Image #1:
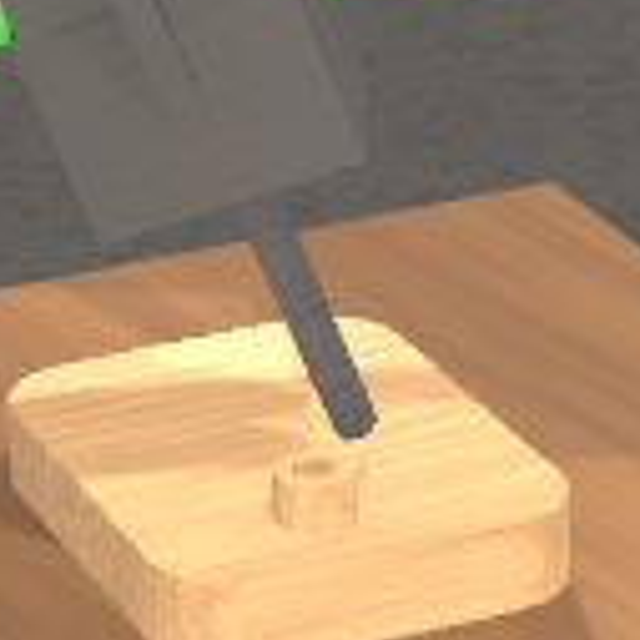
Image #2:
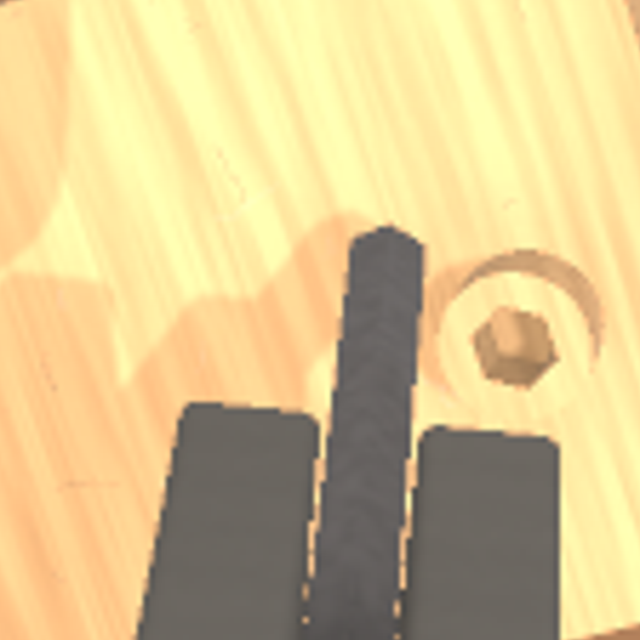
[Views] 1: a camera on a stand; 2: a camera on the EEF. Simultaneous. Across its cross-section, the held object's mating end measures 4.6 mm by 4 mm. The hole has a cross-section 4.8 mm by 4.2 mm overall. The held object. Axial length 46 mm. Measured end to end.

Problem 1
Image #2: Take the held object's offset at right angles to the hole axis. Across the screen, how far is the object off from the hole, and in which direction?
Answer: 7 mm to the left

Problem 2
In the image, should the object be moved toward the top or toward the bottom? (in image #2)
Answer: Bottom

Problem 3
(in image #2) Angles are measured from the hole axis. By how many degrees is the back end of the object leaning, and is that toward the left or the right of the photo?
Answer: 7.2°, toward the right.

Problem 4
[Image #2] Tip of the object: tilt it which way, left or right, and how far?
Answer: 7.2° to the right

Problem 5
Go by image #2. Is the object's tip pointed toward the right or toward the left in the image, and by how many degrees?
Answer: Toward the left, 7.2°

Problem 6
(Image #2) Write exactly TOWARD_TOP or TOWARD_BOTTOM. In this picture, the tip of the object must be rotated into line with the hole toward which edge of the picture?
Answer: TOWARD_BOTTOM

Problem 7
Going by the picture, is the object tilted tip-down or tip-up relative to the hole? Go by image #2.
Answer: tip-up
